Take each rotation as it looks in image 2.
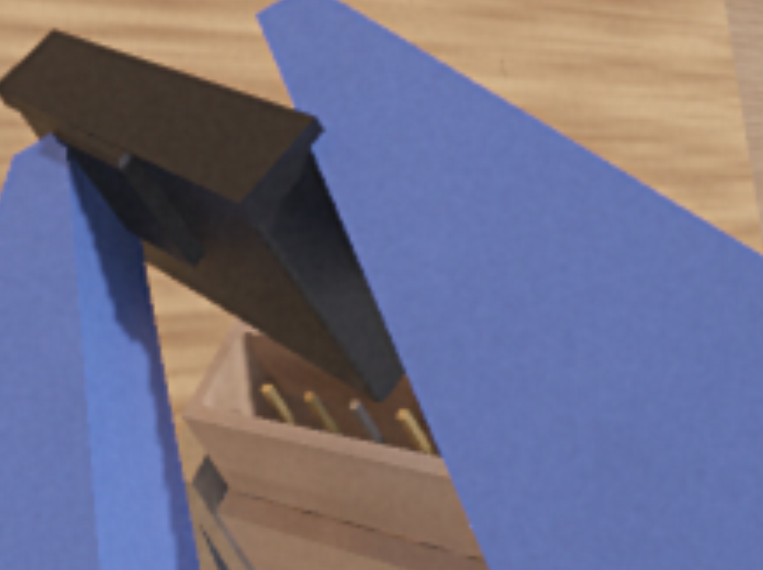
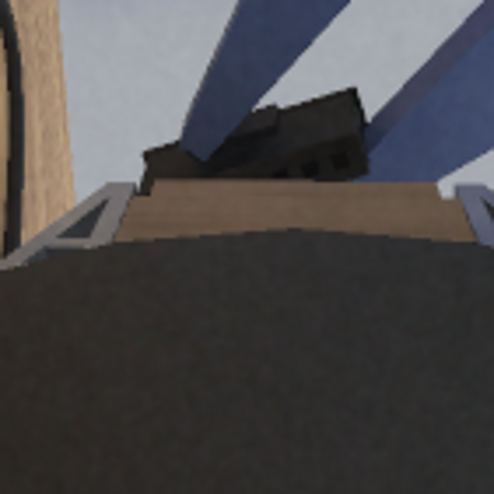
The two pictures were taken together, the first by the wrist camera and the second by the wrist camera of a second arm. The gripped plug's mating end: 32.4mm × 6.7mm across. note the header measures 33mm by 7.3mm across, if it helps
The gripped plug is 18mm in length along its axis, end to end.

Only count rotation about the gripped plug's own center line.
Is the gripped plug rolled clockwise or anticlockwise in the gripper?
clockwise

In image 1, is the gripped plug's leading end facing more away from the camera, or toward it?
away
